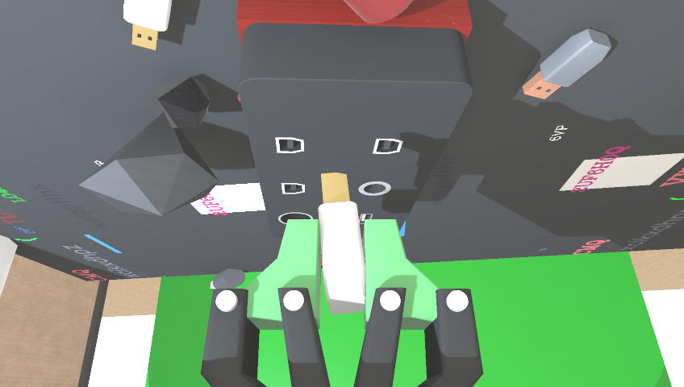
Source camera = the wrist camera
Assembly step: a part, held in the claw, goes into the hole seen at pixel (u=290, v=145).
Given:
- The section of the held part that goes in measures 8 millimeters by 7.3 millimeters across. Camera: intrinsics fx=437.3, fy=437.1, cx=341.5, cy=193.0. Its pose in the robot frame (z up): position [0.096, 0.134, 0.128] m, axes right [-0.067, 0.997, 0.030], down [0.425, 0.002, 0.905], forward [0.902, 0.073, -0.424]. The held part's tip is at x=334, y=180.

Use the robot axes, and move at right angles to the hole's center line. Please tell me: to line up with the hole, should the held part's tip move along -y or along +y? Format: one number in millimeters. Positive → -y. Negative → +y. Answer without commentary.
14.3

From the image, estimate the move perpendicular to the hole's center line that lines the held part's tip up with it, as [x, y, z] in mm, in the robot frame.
[26.2, -14.3, 0.0]

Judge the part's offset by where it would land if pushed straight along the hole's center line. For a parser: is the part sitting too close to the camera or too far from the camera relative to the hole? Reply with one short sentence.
It is too close to the camera.

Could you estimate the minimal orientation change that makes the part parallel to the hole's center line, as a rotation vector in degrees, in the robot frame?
[3, 10, 0]

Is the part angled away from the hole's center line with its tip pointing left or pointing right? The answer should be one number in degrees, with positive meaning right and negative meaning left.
-3

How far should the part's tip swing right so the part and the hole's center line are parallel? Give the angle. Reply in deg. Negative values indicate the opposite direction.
3

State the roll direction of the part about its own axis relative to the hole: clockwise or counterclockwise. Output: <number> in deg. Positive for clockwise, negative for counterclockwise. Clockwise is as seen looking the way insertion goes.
-4

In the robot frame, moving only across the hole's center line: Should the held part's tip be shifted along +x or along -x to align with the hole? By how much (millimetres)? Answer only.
+x, 26.2 mm

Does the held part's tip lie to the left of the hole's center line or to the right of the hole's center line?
right

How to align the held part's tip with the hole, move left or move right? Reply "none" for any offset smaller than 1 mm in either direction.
left

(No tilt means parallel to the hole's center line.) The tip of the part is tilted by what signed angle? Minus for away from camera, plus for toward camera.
-10°

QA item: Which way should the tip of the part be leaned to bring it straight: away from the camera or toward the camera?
The tip should be leaned 10° toward the camera.
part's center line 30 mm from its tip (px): x=343, y=275
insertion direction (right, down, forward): [-0.03, -0.90, 0.42]
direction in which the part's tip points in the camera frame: [-0.09, -0.81, 0.57]
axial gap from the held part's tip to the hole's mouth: 27.8 mm
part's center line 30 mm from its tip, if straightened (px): x=336, y=282
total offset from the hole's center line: 29.9 mm
